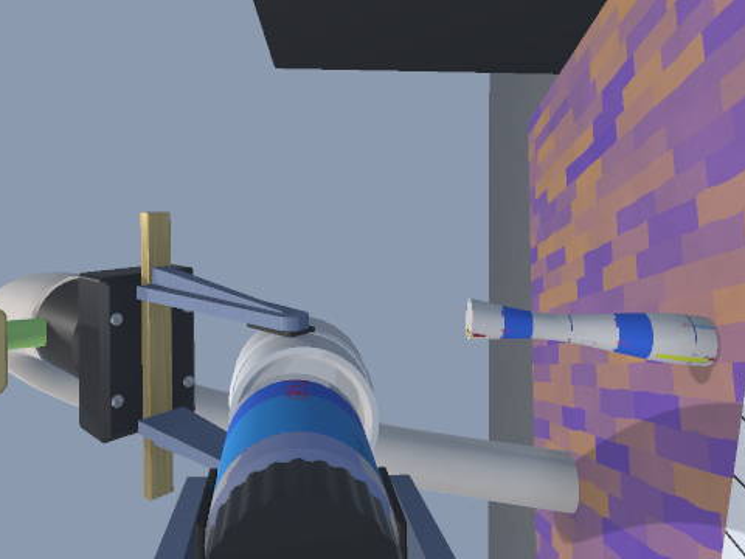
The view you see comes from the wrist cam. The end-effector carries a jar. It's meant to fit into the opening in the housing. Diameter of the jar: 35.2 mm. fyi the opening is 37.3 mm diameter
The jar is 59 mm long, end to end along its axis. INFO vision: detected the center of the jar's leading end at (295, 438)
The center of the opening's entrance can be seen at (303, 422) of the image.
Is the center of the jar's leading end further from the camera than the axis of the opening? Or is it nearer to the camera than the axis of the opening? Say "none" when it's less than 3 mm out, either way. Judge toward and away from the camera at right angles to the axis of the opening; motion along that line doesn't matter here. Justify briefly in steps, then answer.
Leading end at (295, 438), opening at (303, 422)
Gap along the axis ≈ 24.0 mm
Pushed straight in, it lands at (293, 404)
Its miss has a component of 18.6 px nearer to the camera
Scale that way ≈ 3.34 px/mm
Offset = 18.6 / 3.34 = 5.6 mm
Answer: Nearer

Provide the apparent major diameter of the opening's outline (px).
124 px

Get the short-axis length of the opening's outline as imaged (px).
123 px

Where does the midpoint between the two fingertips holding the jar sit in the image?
(297, 492)

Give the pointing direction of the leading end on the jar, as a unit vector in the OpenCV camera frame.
[0.01, 0.01, 1.00]
